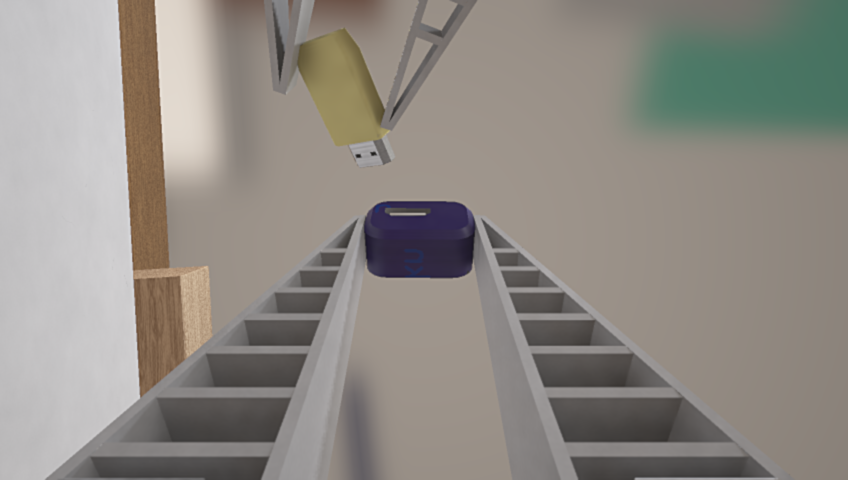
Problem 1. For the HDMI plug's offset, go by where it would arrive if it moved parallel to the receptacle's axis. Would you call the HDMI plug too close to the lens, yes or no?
No

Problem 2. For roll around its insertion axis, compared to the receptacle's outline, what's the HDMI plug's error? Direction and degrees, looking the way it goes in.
Clockwise 27°

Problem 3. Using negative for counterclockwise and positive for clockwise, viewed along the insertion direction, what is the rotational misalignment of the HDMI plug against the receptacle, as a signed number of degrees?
+27°

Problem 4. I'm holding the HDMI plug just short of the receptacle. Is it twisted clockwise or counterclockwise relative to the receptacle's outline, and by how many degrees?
Clockwise, 27 degrees.

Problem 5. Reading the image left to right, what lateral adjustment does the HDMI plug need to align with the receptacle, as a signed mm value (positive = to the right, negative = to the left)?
+9.8 mm

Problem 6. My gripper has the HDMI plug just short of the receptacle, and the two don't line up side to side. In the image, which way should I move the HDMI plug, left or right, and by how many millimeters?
Right, 9.8 mm

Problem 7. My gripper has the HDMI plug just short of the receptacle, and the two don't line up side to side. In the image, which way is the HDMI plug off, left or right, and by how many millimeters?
Left, 9.8 mm

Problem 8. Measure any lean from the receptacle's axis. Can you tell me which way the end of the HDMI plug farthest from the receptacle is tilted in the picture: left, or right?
Left
